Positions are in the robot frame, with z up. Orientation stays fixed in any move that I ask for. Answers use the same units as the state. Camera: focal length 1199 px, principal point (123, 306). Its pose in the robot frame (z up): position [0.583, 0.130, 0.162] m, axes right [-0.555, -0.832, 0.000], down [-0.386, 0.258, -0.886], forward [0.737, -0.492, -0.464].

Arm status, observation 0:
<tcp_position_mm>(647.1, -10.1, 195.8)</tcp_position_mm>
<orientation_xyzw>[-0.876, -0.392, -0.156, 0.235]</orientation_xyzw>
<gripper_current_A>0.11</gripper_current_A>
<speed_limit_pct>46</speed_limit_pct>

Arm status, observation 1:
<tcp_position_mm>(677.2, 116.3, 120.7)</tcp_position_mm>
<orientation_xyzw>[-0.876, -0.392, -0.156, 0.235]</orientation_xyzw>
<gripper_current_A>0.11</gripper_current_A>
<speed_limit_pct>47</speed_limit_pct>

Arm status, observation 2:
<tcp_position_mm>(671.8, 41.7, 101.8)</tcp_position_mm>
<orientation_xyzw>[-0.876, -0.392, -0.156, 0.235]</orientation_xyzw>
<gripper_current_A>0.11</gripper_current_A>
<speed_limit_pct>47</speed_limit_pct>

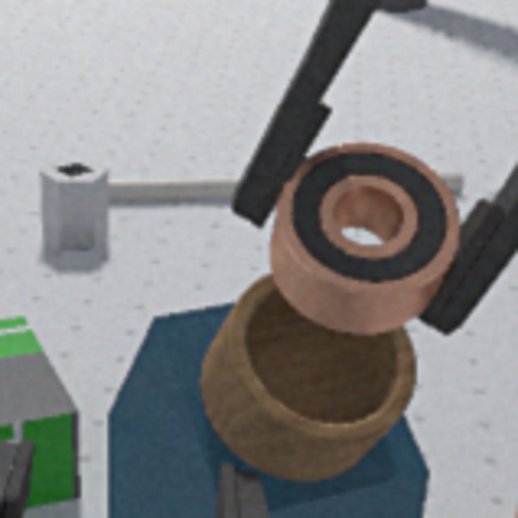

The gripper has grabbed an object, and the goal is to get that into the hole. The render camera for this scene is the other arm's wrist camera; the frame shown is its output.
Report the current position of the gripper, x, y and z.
(671.8, 41.7, 101.8)
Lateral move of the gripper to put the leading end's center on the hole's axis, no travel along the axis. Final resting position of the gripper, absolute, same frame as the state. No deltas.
(669.1, 39.7, 100.3)
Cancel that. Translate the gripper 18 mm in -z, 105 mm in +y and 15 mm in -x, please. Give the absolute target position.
(656.8, 146.7, 83.8)
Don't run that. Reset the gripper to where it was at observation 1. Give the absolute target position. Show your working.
Now at (671.8, 41.7, 101.8)
Move by (5.4, 74.6, 18.9)
x: 671.8 + 5.4 = 677.2
y: 41.7 + 74.6 = 116.3
z: 101.8 + 18.9 = 120.7
Answer: (677.2, 116.3, 120.7)
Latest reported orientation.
[-0.876, -0.392, -0.156, 0.235]
